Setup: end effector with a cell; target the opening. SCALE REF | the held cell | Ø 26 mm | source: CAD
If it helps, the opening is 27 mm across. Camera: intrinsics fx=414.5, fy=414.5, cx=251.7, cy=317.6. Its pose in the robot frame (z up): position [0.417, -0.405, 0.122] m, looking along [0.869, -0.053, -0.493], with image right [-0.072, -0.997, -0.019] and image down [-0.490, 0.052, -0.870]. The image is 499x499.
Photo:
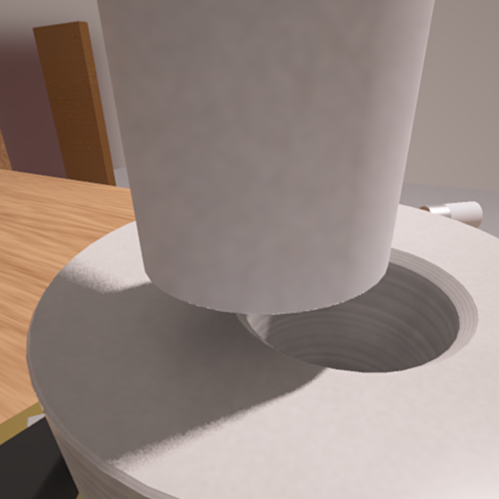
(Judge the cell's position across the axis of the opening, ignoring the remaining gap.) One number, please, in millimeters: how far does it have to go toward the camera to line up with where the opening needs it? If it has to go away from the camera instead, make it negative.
-5.3 mm
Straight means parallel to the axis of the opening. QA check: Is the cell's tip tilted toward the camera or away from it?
The tip is tilted 3° toward the camera.
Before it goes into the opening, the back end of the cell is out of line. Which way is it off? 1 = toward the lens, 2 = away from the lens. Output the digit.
2
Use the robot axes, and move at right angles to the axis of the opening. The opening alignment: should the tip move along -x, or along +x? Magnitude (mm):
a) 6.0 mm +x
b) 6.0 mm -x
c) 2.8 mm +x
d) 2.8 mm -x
c
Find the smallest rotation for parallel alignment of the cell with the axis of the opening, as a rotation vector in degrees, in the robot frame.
[0, -3, 0]
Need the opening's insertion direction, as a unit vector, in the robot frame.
[0.11, 0.00, -0.99]
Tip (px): [264, 253]
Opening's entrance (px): [348, 291]
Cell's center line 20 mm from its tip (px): [264, 32]
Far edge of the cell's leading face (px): [276, 214]
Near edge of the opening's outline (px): [353, 361]
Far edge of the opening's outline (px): [345, 244]
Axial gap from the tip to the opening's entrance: 7.2 mm
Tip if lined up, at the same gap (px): [356, 238]
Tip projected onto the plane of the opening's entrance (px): [264, 308]
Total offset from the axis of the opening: 11.4 mm
